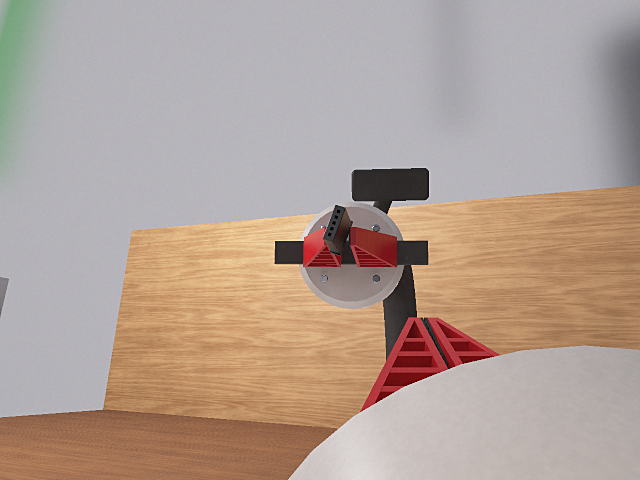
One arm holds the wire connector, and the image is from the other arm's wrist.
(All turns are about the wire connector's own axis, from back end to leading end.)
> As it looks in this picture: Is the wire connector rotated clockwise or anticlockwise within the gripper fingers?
clockwise

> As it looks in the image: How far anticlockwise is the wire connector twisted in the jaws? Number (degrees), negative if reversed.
-19

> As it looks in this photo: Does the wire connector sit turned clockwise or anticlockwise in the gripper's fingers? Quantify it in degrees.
19 deg clockwise
